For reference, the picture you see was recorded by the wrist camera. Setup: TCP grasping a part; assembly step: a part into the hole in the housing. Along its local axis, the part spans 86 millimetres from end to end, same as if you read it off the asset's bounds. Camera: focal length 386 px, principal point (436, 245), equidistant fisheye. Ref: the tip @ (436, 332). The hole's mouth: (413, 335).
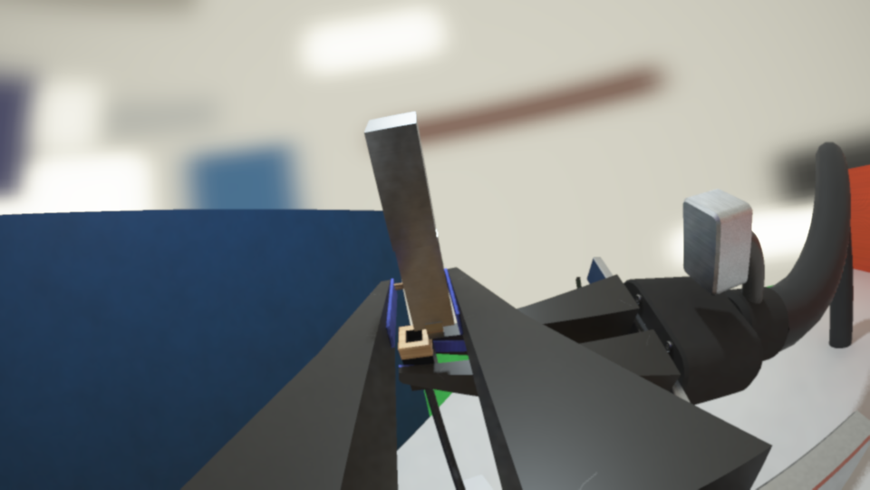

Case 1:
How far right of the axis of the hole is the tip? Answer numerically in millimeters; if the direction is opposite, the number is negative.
9
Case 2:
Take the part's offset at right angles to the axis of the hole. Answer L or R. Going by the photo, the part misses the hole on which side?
R
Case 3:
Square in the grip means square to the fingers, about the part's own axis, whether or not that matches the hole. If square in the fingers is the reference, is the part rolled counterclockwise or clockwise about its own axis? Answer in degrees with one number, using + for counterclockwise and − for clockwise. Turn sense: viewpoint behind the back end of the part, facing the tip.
-3.4
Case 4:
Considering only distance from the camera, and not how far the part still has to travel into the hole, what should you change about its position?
Move it farther from the camera
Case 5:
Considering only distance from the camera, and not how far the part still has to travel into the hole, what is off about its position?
It is too close to the camera
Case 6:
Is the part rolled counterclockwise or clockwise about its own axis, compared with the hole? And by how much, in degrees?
0.0°
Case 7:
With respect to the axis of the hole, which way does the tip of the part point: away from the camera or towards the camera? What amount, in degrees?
0.0°
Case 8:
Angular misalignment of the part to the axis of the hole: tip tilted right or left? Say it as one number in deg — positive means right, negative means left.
0.2
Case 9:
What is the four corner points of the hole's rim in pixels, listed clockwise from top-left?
(405, 330), (421, 328), (422, 340), (405, 342)
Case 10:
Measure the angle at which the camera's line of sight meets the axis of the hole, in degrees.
45.0°
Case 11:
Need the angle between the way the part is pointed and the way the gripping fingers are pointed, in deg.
74.2°
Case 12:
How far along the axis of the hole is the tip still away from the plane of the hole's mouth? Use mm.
2 mm
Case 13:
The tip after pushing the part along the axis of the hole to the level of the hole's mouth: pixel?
(437, 336)
